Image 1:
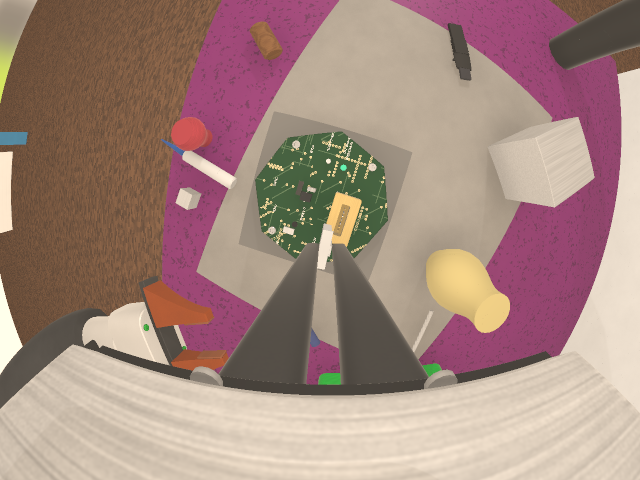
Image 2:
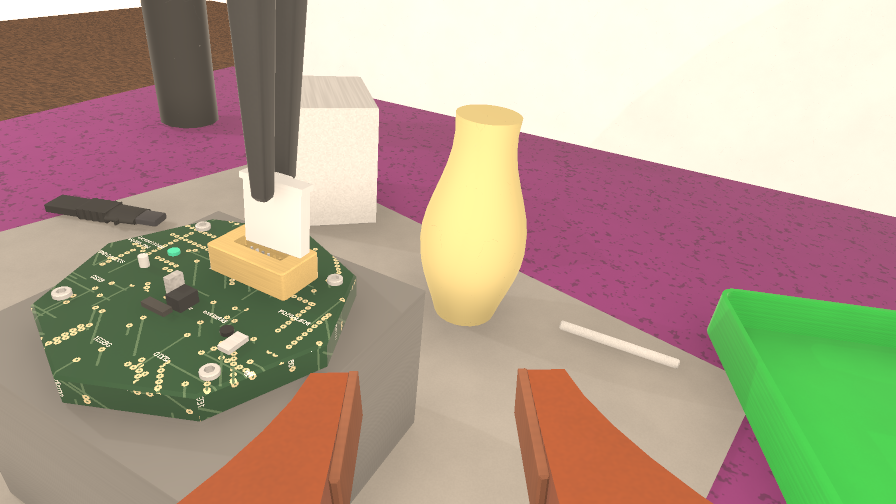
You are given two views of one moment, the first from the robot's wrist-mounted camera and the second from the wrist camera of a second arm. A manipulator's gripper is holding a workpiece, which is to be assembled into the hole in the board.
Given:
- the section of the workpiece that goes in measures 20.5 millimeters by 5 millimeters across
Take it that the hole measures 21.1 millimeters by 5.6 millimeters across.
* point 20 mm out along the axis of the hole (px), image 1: (341, 225)
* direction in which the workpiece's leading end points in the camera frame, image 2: [-0.12, 0.87, 0.47]
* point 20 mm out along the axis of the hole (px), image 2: (257, 193)
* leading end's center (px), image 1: (324, 239)

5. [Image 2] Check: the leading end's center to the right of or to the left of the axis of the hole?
right

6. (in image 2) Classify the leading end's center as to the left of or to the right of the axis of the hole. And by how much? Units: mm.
4.7 mm right
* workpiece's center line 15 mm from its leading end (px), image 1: (324, 246)

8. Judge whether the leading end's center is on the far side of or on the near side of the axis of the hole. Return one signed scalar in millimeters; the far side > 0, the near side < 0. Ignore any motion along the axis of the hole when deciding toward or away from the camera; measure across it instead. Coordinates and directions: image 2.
-14.7
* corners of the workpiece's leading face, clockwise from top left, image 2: (245, 240), (255, 234), (310, 252), (300, 259)
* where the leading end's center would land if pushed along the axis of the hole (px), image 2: (279, 269)
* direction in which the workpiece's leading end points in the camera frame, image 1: [0.02, -0.25, 0.97]

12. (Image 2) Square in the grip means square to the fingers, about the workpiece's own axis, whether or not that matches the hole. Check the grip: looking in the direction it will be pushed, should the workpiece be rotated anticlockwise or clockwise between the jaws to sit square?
It should be rotated anticlockwise between the jaws.

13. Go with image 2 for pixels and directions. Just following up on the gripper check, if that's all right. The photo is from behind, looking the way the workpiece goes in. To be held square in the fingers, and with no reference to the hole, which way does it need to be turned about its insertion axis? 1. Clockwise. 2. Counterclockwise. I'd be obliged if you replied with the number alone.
2
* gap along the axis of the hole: 8.7 mm
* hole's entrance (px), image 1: (341, 220)
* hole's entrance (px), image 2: (262, 247)

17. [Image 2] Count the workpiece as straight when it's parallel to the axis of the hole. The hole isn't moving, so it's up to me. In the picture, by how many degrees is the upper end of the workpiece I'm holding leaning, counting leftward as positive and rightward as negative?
-3°

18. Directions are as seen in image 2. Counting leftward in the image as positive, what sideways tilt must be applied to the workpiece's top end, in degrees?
3°
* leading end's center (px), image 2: (277, 246)
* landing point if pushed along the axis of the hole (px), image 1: (325, 236)
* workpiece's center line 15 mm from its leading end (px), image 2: (276, 202)

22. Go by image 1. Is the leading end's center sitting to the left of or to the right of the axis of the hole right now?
left

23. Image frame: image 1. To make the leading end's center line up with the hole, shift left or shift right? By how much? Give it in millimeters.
10.7 mm right
